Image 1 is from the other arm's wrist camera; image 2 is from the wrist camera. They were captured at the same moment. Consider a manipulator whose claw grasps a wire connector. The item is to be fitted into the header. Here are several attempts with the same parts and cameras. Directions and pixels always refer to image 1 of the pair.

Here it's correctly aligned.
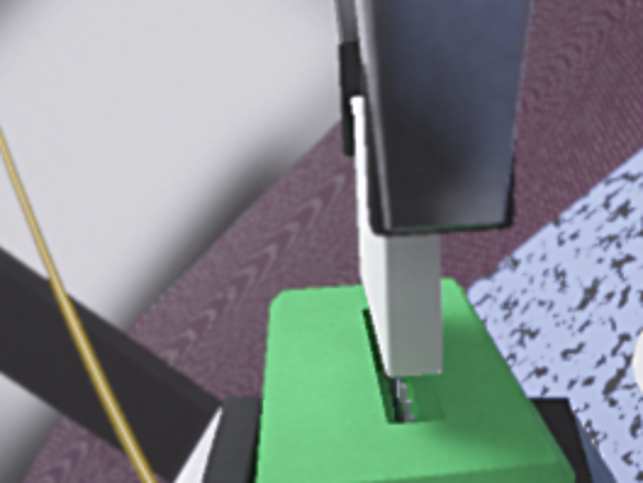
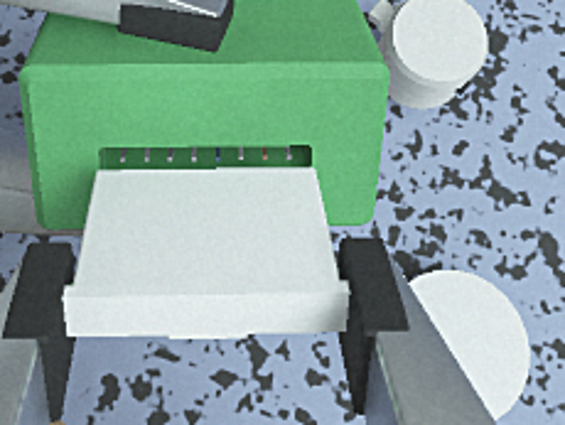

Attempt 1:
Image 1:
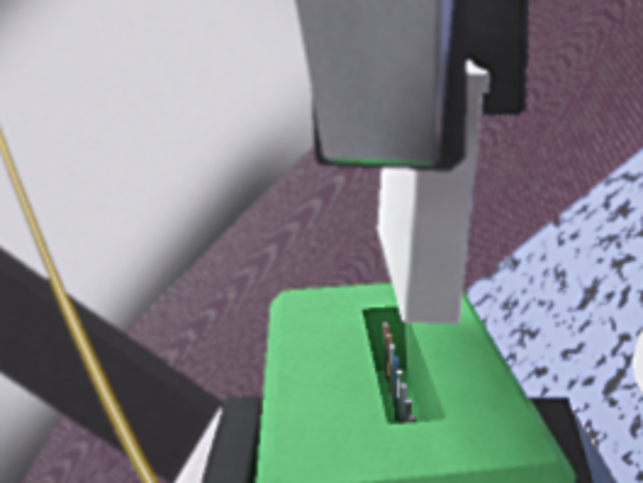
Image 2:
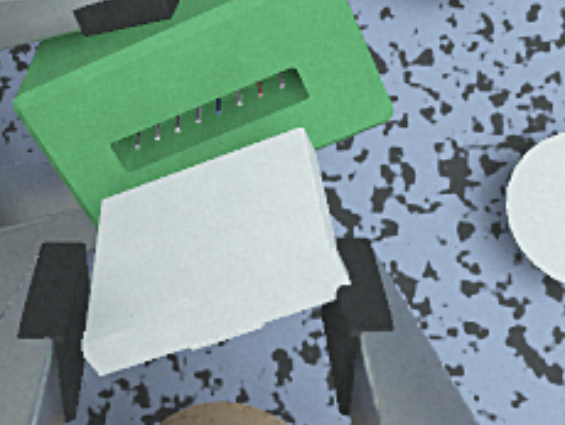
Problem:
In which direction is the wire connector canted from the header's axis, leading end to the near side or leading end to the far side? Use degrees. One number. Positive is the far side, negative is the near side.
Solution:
0
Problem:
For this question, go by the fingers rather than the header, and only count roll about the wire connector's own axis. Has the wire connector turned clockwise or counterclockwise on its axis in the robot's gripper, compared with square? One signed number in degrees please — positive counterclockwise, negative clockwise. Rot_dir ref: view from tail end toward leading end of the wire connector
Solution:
24

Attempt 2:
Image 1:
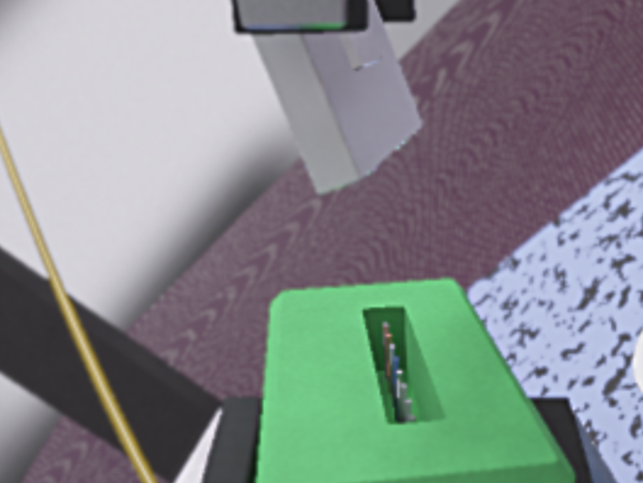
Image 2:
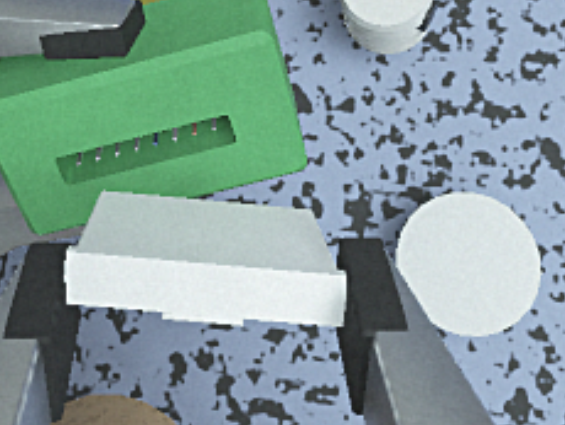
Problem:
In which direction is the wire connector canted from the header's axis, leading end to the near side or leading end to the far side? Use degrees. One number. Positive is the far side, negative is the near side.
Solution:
-4
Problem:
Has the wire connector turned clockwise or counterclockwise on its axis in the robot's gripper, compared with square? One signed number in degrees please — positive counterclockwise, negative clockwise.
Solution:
-6

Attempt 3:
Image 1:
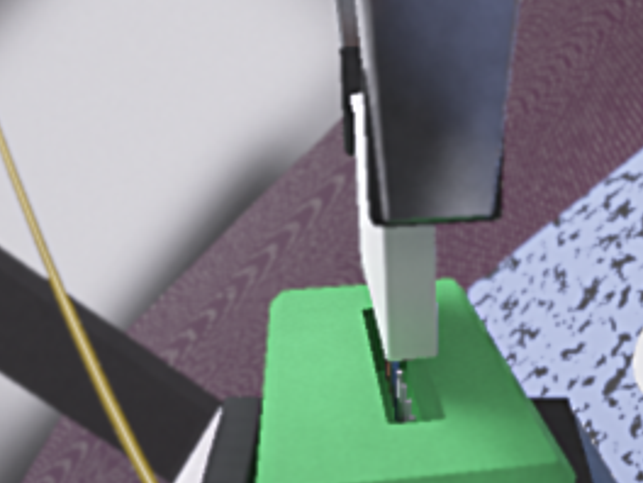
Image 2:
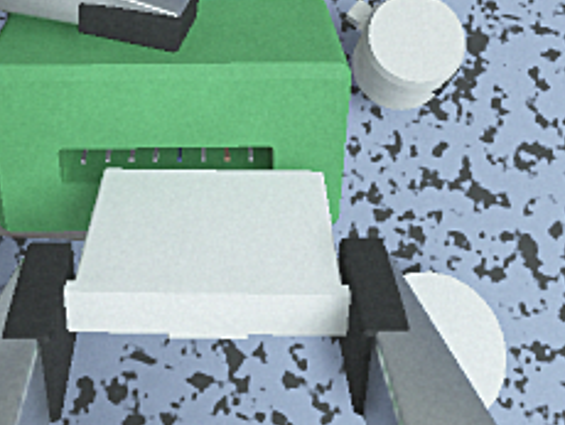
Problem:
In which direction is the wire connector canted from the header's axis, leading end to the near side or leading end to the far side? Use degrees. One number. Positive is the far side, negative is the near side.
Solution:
3
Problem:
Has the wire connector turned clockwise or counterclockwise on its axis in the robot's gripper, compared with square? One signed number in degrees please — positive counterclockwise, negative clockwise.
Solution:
0

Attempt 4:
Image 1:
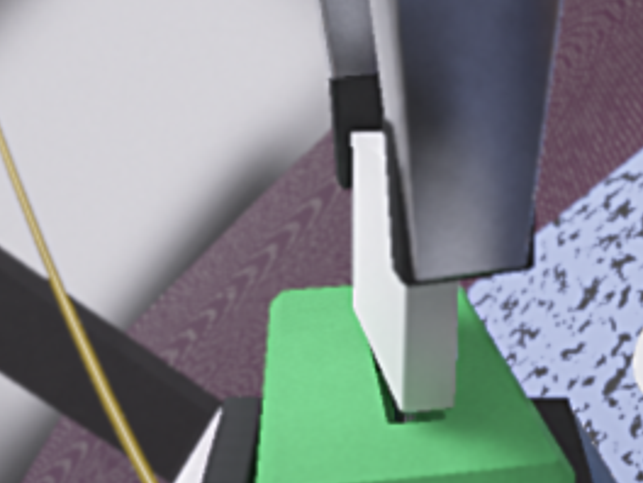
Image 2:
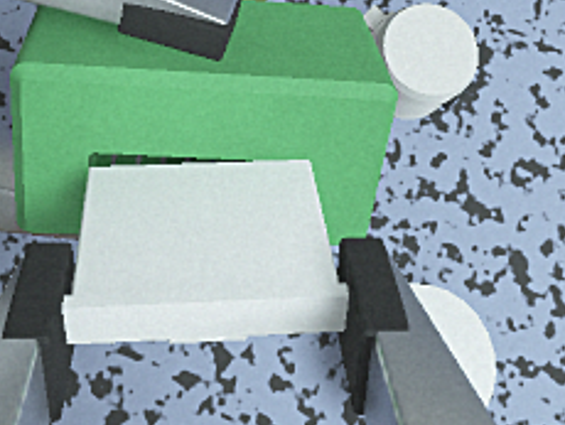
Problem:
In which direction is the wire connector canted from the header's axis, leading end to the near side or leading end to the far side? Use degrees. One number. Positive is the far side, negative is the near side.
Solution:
-2
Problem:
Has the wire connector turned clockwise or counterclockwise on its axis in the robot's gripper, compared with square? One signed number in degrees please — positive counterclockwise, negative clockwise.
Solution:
0

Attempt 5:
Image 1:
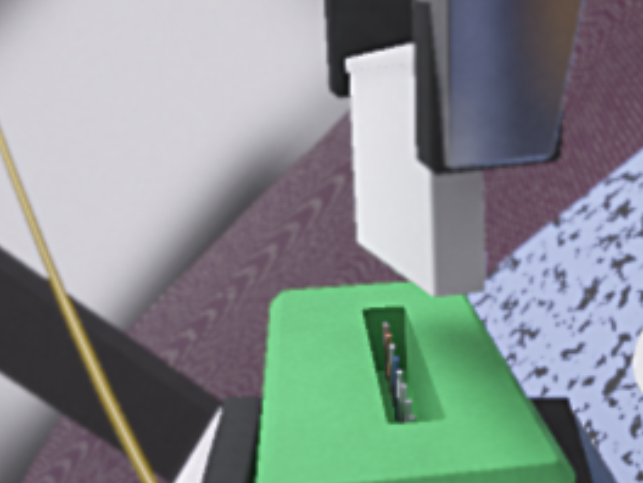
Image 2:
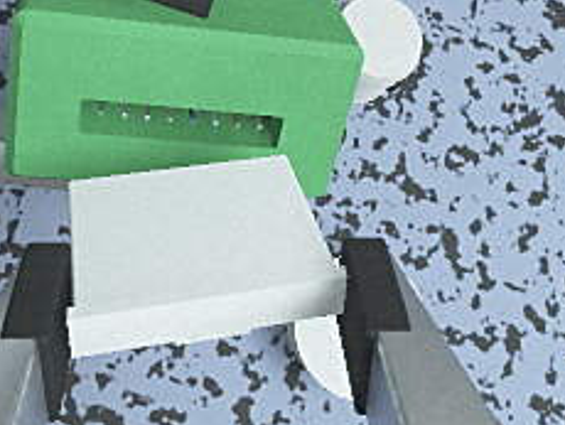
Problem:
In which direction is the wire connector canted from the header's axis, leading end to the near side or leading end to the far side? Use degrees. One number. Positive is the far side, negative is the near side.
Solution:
-6
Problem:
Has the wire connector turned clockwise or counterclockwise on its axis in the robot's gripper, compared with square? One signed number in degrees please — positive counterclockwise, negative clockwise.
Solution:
0
